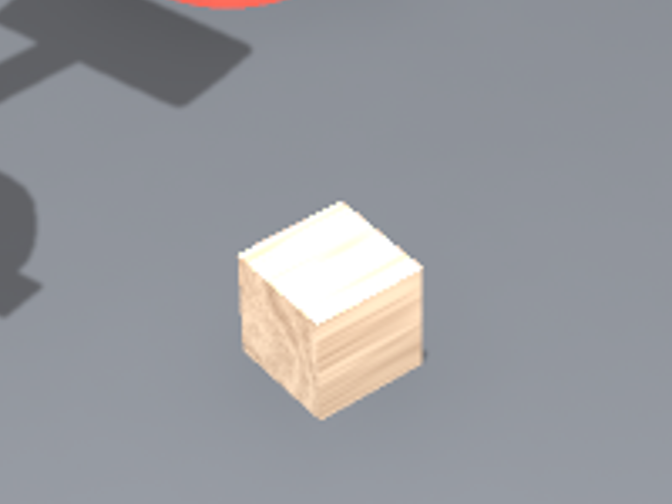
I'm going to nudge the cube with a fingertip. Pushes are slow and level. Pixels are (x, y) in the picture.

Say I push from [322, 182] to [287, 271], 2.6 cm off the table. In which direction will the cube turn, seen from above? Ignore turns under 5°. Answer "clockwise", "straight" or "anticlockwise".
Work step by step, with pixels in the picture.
In the picture, it goes mostly down.
The center of mass is at [331, 309]. Projected to the push's height, it's at [330, 287].
The push's line passes left of the center of mass.
Pushing down, left of the center of mass, turns it counterclockwise.
Answer: anticlockwise
